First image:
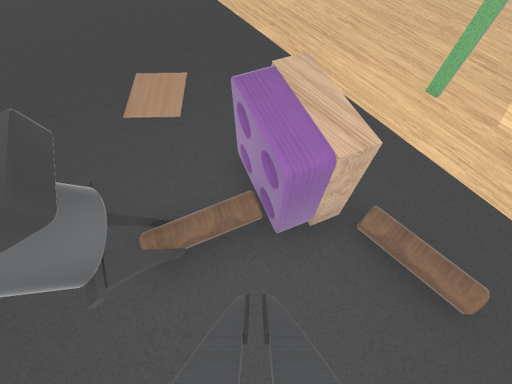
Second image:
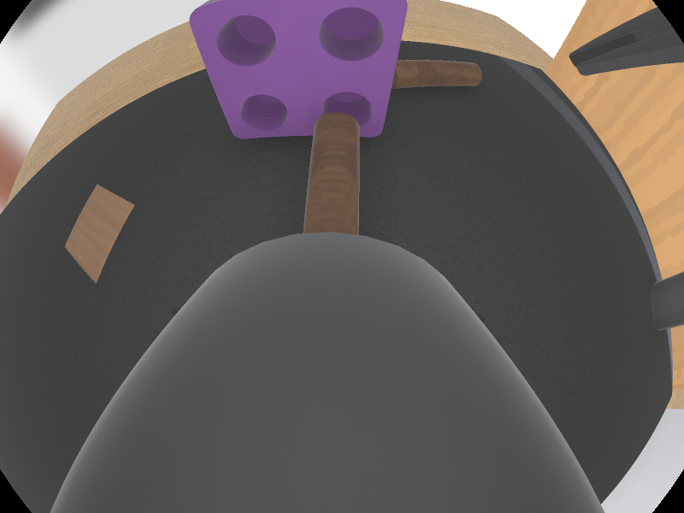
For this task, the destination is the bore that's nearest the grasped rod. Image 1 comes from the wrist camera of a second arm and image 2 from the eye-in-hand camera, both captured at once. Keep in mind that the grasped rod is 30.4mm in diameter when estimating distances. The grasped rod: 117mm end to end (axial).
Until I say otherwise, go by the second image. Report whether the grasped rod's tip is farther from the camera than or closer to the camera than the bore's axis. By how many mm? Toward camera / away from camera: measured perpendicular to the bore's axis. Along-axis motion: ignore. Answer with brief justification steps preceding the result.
The second image: tip at (337, 125), bore at (347, 111)
The first image: tip at (257, 203), bore at (267, 203)
Let g be the gap along the axis, d the offset away from the second image's camera, and s the offset to the right in the second image
s ≈ -6.5 mm
In the second image it looks 9.9 mm out along the axis: 0.62 g + 0.78 d + 0.02 s = 9.9
In the first image it looks 9.2 mm out along the axis: 0.98 g + 0.19 d - 0.09 s = 9.2
Solving: g = 7.4 mm, d = 6.9 mm
=> farther, 6.9 mm

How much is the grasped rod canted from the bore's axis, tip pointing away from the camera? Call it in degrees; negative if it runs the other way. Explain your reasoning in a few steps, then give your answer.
If it were straight, the grasped rod would be seen about 42° from end-on
It's seen about 48° from end-on
Its back end leans 48 - 42 = 6° farther from the camera, so its tip points closer to the camera
=> -6
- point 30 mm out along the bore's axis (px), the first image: (238, 213)
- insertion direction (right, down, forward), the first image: [0.93, -0.33, 0.18]
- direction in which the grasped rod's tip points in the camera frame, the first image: [0.93, -0.37, 0.09]
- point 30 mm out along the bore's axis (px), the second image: (346, 141)
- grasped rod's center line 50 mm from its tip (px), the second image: (333, 188)
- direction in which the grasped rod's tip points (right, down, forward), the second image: [0.04, -0.98, 0.22]
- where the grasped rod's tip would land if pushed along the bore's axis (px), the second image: (337, 118)
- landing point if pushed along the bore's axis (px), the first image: (264, 201)
